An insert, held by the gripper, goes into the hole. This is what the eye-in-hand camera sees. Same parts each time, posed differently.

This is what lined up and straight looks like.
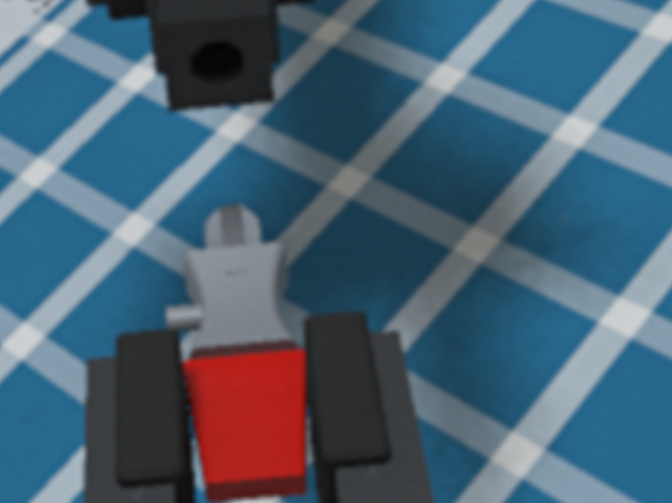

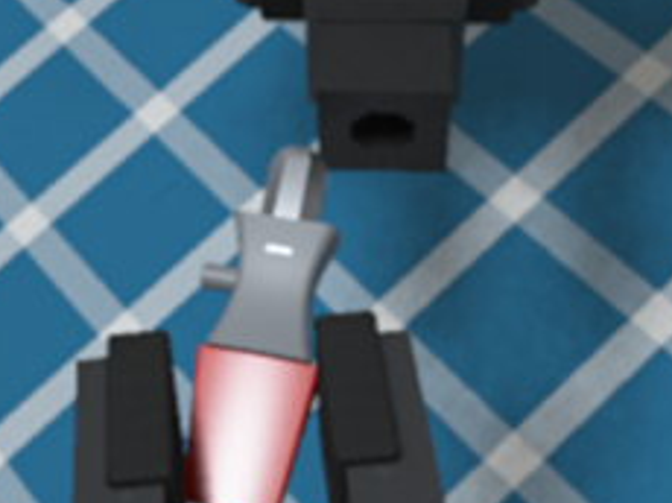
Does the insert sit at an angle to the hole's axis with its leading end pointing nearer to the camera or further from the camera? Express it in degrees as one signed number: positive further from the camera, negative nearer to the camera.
-14.9
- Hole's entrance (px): (383, 132)

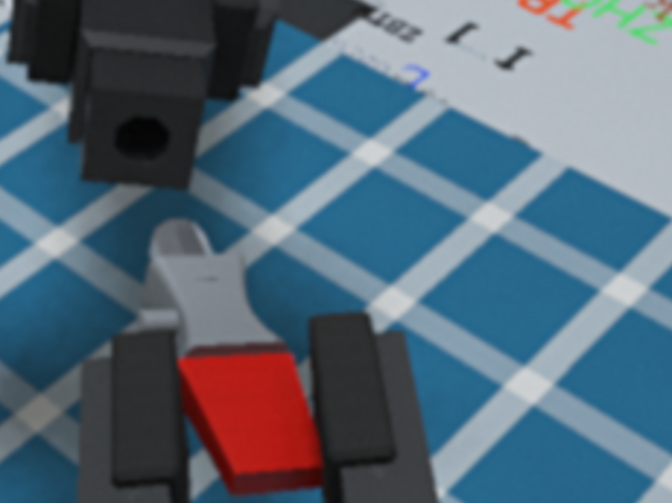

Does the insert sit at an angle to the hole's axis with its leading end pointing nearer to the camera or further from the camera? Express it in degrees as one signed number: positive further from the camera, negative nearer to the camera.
-2.3
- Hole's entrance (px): (142, 140)

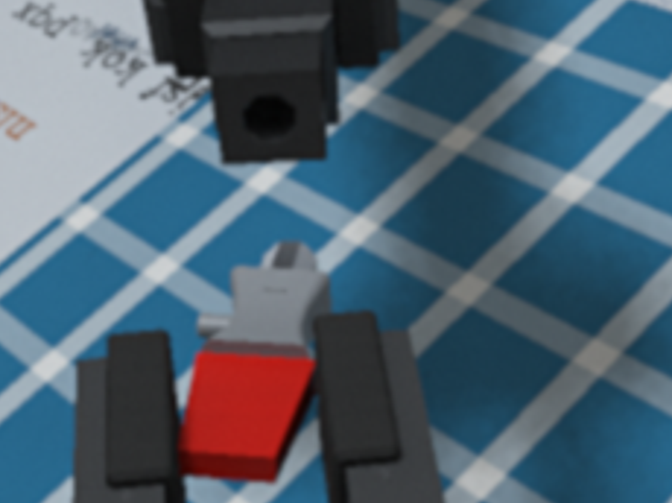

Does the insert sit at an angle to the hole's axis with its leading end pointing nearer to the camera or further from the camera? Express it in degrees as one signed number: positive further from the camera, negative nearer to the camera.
6.7
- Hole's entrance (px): (269, 118)

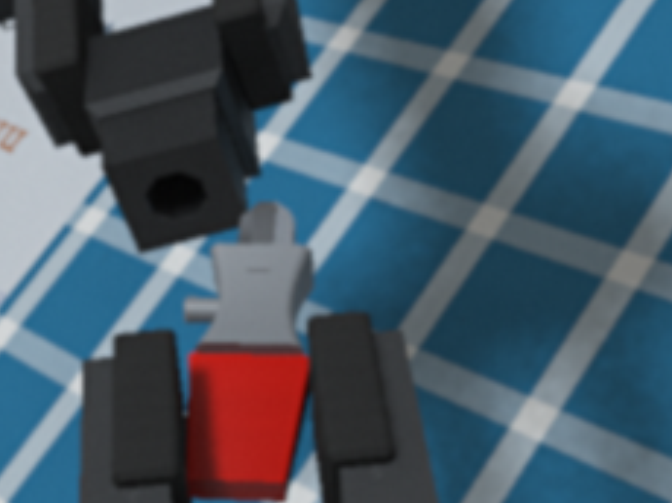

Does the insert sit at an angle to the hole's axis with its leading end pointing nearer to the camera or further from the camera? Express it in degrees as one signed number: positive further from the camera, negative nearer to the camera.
-2.9
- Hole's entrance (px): (176, 197)

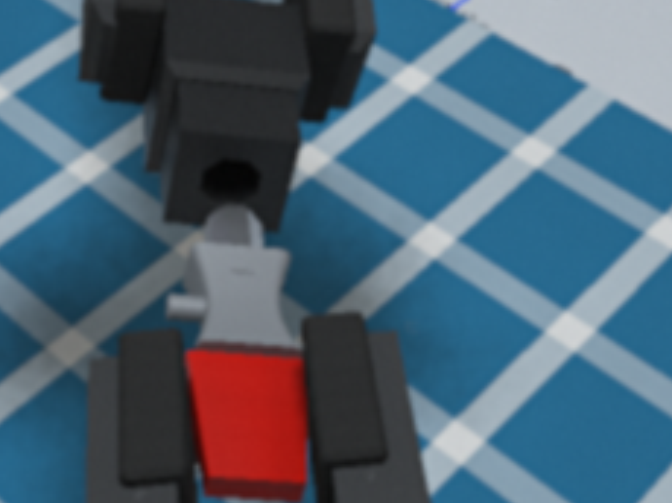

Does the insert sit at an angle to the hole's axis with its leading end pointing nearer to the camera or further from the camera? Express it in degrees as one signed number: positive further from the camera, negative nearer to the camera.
-0.2
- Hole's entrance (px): (231, 183)
